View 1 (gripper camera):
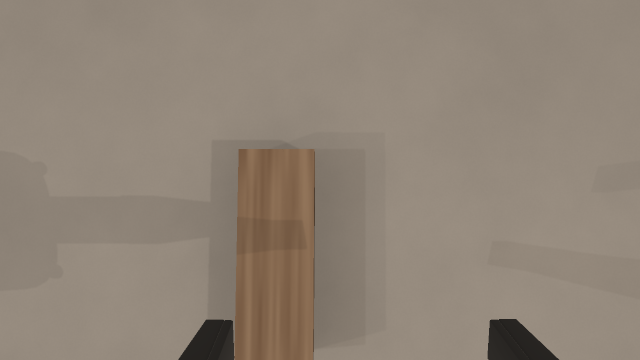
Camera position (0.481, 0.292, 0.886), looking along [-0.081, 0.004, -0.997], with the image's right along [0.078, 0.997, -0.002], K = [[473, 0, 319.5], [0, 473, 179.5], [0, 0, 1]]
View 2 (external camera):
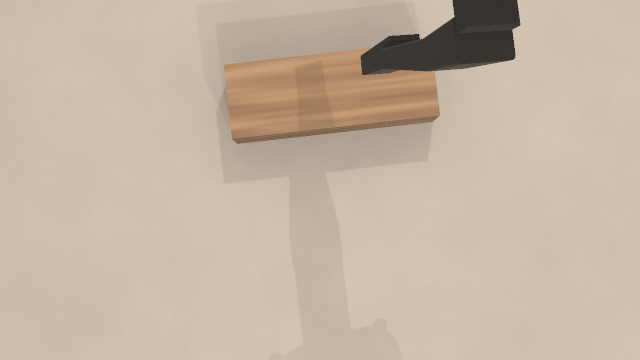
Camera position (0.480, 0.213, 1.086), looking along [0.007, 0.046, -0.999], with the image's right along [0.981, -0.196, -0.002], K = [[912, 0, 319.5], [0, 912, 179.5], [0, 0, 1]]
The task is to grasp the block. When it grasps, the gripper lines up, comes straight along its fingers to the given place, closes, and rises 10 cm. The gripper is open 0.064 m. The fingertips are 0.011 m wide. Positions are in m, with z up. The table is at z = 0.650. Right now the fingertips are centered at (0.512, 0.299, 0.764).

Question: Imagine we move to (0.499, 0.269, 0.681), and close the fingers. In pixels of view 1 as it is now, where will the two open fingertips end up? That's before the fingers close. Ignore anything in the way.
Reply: (198, 265) and (347, 265)

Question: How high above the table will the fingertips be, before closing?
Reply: 0.031 m

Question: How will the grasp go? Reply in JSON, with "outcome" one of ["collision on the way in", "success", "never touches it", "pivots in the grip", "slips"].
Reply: {"outcome": "never touches it"}

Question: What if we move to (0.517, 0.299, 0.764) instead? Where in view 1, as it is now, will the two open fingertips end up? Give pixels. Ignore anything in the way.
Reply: (235, 358) and (489, 357)

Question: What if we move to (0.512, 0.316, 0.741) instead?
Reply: (301, 315) and (515, 315)

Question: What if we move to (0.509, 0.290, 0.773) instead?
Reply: (187, 338) and (460, 337)

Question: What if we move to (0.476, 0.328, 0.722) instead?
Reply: (333, 194) and (517, 193)

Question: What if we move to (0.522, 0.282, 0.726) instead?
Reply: (204, 342) and (397, 342)

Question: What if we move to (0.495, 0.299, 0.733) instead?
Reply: (248, 260) and (448, 259)

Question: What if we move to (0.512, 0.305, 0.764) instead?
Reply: (255, 337) and (509, 336)
